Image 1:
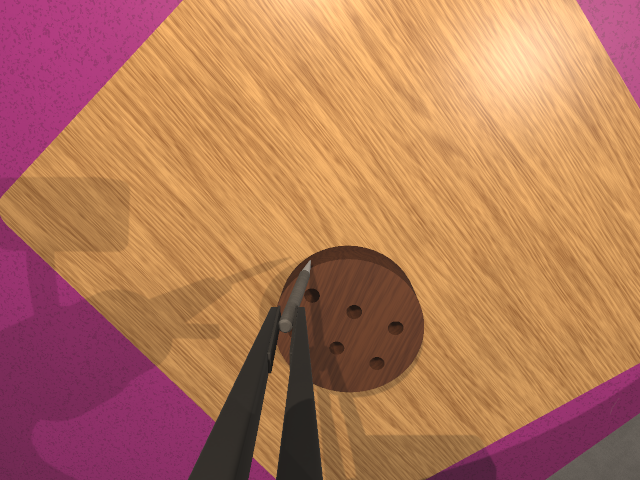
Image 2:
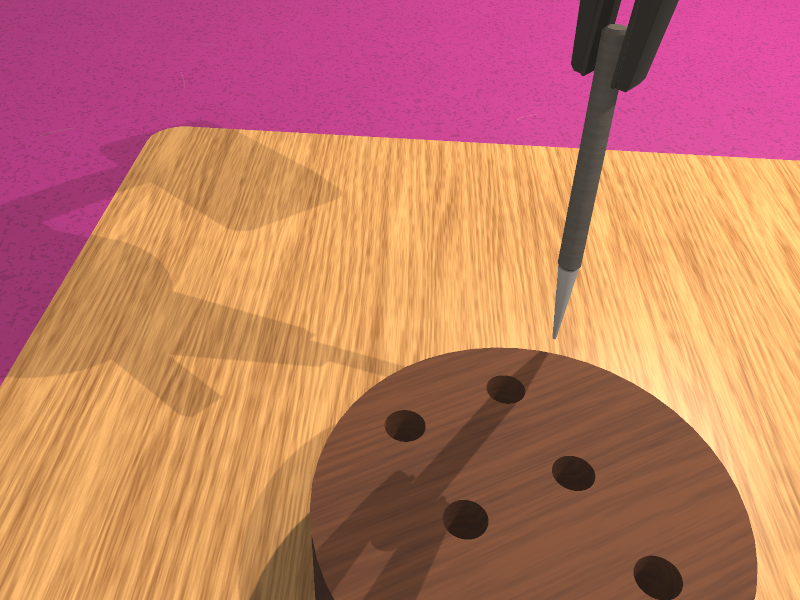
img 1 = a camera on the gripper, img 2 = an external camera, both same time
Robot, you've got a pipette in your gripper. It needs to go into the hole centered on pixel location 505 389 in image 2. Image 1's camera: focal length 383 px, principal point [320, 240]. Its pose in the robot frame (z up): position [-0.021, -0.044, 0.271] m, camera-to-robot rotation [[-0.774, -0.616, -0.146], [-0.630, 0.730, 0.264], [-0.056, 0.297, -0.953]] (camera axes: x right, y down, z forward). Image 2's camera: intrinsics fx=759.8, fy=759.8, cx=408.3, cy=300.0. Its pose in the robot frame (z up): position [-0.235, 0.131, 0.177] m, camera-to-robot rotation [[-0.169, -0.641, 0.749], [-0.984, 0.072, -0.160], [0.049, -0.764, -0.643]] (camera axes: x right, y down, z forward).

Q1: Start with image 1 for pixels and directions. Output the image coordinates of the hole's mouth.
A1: [312, 295]
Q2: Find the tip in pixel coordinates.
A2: [310, 261]
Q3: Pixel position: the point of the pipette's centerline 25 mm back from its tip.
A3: [305, 272]
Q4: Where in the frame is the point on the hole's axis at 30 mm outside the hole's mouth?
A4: [308, 314]
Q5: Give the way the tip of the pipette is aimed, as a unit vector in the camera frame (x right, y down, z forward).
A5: [0.10, -0.26, 0.96]
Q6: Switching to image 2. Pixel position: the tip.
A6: [554, 338]
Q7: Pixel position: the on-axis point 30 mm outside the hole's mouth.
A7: [519, 315]
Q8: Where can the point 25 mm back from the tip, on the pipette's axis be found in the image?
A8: [567, 275]
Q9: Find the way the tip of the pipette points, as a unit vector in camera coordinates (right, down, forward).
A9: [-0.04, 0.80, 0.60]
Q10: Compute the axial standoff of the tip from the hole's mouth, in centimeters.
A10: 0.16 cm
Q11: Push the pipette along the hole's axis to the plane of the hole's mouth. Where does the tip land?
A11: [553, 341]
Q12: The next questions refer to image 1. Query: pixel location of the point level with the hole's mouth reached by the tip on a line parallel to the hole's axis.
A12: [310, 260]
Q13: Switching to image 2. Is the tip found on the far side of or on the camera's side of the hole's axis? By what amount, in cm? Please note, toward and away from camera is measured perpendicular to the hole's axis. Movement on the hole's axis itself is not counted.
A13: far side, 2.60 cm
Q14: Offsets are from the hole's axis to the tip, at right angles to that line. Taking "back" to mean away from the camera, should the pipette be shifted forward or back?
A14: forward
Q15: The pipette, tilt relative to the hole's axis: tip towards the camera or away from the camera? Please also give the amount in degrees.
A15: towards, 3°
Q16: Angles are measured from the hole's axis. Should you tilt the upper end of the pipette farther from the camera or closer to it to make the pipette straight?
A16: closer
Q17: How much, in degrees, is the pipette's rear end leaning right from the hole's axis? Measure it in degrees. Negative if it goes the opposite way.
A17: -1
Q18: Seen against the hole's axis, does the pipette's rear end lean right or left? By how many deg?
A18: left, 1°
